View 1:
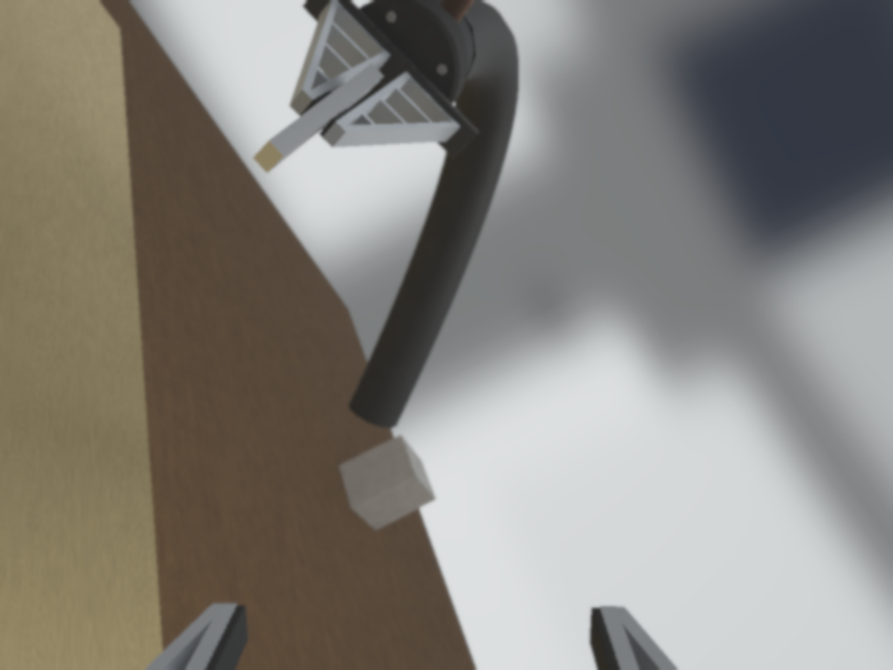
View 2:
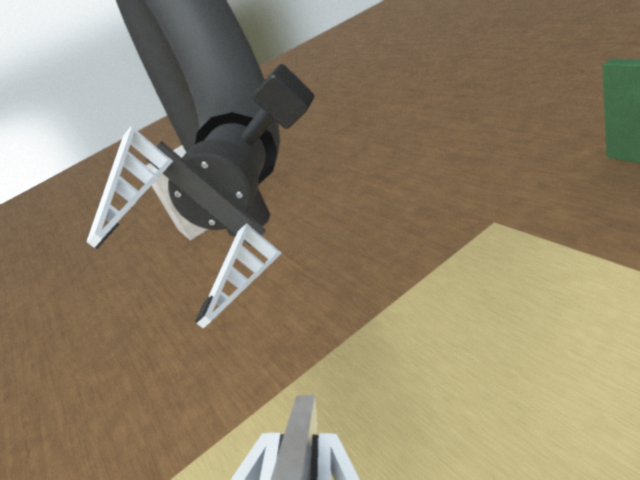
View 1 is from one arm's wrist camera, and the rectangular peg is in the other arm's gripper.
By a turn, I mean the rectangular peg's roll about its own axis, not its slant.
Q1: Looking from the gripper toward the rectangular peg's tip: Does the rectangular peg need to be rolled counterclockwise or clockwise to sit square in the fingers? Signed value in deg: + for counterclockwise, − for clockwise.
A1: -5
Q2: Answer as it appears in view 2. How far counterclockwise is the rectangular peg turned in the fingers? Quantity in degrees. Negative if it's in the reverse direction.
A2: 5
